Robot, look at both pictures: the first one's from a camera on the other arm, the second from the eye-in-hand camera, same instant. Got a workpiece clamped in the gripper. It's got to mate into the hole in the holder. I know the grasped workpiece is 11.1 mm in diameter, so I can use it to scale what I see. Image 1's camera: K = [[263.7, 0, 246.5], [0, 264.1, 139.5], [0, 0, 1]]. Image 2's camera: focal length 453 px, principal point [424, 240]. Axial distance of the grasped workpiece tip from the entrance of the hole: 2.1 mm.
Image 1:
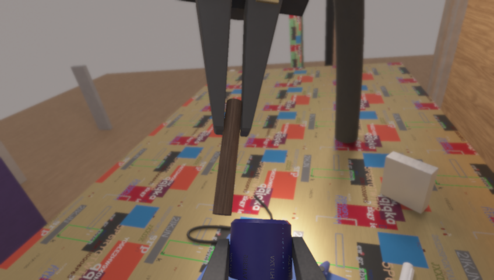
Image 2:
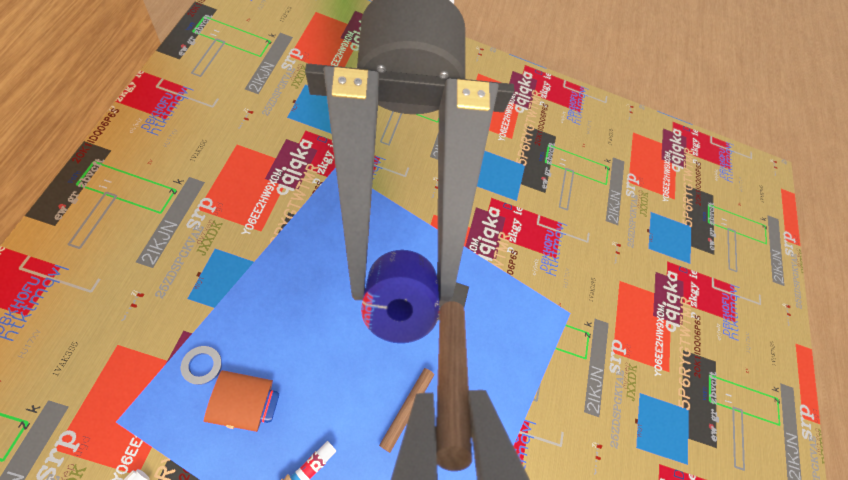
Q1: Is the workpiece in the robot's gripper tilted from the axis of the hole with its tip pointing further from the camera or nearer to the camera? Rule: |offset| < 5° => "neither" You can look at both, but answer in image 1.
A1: neither

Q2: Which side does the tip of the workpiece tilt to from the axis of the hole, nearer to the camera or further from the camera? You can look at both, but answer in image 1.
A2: Nearer

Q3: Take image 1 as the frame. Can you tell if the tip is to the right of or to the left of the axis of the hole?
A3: Left

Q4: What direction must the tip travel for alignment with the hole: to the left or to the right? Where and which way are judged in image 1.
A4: Right

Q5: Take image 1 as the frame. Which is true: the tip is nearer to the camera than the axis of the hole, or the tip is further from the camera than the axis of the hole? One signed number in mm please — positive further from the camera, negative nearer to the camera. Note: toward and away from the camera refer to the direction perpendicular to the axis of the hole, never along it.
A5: -1.5

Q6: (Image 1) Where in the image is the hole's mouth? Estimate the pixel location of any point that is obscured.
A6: [261, 219]

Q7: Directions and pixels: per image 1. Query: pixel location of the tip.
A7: [221, 214]

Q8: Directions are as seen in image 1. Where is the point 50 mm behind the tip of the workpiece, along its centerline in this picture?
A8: [231, 134]

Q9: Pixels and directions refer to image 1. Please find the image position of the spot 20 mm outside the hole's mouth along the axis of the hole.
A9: [262, 185]

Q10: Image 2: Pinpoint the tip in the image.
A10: [452, 311]

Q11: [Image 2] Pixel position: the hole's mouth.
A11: [399, 310]

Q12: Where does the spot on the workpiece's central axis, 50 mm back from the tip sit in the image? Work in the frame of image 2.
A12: [453, 397]

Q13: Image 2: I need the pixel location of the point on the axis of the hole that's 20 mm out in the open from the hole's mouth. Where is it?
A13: [397, 337]

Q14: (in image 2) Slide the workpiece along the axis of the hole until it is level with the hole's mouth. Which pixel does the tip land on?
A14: [451, 309]

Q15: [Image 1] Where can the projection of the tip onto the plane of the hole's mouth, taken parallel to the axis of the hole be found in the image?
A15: [221, 218]

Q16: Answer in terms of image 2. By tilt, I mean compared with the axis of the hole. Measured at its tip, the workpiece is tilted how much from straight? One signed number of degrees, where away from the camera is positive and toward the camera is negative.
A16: -2°

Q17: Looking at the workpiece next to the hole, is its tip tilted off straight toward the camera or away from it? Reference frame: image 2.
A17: Its tip is tilted off toward the camera.
